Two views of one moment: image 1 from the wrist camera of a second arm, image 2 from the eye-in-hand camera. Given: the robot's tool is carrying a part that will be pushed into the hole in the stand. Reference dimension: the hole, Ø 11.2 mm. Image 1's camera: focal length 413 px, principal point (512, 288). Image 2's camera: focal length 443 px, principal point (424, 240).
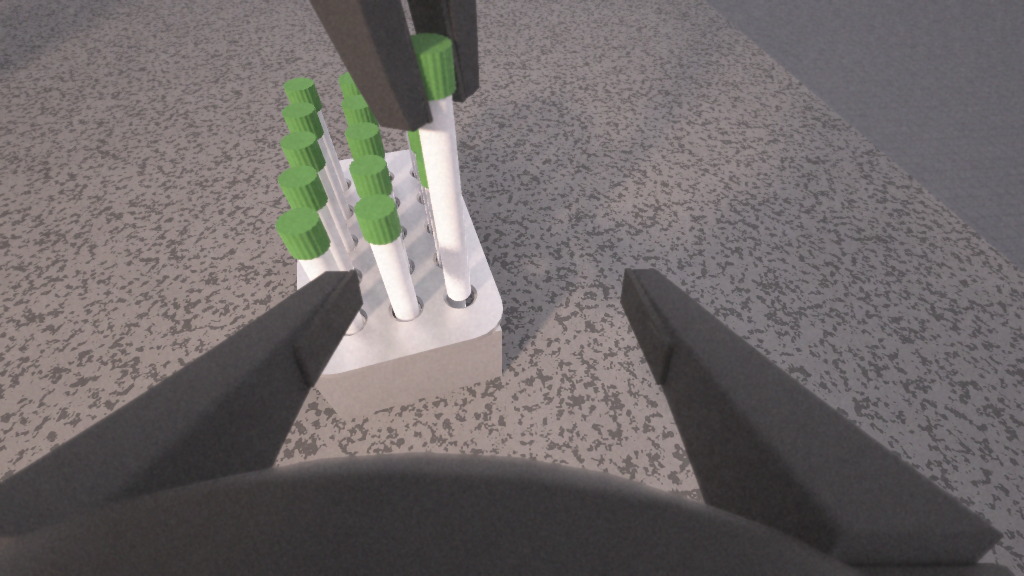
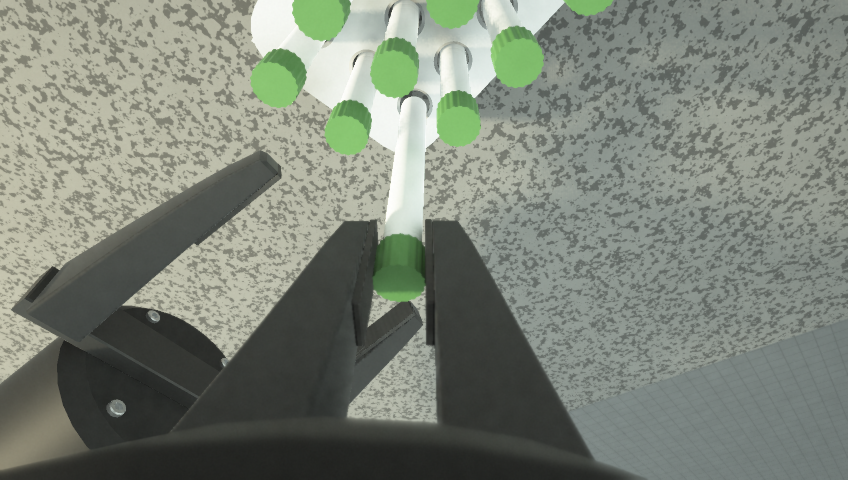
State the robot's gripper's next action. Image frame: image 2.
It's lined up and straight, so slide it straight in.
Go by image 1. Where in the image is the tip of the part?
(459, 292)
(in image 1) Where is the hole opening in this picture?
(460, 295)
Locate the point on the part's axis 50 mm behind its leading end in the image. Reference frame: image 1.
(444, 187)
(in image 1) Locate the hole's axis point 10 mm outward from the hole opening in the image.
(458, 278)
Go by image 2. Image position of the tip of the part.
(414, 107)
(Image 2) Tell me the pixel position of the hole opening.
(414, 106)
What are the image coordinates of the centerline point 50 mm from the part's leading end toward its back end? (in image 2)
(407, 183)
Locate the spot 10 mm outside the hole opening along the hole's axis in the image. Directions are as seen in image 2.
(413, 118)
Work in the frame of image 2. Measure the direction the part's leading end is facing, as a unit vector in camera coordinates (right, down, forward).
[0.02, -0.65, 0.76]
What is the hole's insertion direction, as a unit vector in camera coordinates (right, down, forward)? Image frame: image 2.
[0.02, -0.65, 0.76]
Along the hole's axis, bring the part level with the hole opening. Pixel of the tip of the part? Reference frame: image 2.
(414, 105)
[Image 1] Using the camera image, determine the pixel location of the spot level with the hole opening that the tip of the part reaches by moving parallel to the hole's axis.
(459, 295)
